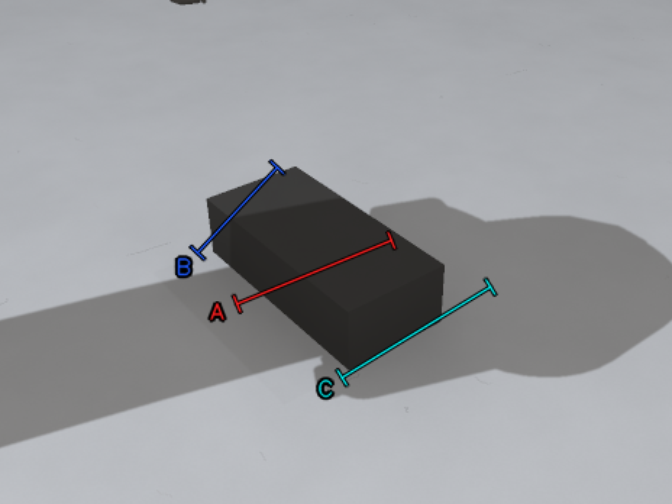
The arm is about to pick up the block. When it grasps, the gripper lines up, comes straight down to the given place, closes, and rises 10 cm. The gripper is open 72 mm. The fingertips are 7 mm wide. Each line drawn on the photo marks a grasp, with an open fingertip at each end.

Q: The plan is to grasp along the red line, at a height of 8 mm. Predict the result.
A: It's held firmly, and lifts cleanly.
